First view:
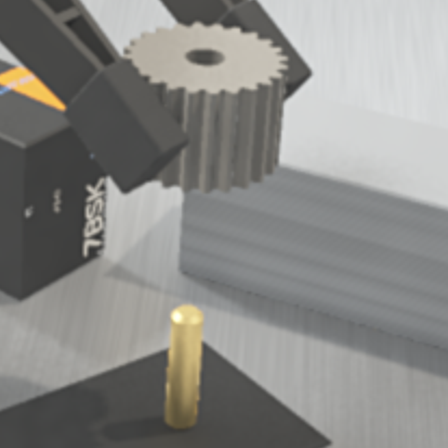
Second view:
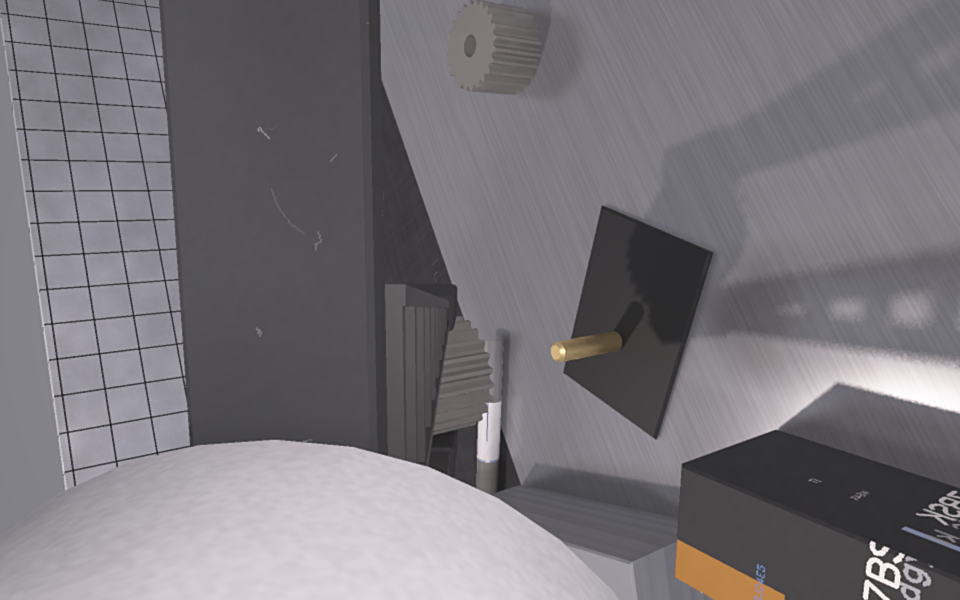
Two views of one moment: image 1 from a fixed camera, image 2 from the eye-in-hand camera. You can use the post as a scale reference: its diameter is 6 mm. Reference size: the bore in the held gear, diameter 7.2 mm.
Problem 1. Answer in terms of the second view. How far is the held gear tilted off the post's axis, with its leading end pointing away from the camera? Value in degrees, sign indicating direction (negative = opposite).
0
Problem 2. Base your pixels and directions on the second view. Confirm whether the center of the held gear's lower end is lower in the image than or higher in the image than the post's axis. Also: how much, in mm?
0 mm
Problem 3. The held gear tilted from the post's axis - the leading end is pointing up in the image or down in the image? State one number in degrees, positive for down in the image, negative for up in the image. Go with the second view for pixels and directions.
0
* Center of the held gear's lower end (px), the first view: (198, 154)
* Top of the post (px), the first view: (187, 311)
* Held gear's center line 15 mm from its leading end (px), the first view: (203, 78)
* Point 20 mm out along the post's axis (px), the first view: (194, 217)
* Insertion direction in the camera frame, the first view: [-0.05, 0.90, 0.44]
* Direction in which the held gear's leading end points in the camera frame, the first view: [-0.05, 0.90, 0.44]
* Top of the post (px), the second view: (555, 352)
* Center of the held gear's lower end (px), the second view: (460, 370)
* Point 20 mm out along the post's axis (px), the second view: (500, 362)
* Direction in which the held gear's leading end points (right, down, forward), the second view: [0.81, -0.09, 0.58]
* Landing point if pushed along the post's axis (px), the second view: (555, 352)
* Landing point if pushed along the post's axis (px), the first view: (187, 311)
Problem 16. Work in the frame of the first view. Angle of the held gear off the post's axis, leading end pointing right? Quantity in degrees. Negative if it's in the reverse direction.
0
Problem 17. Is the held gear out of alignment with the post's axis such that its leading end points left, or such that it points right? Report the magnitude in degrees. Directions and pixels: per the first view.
0°
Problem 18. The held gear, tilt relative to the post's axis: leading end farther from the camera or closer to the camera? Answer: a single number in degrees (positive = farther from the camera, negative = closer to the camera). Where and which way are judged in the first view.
0
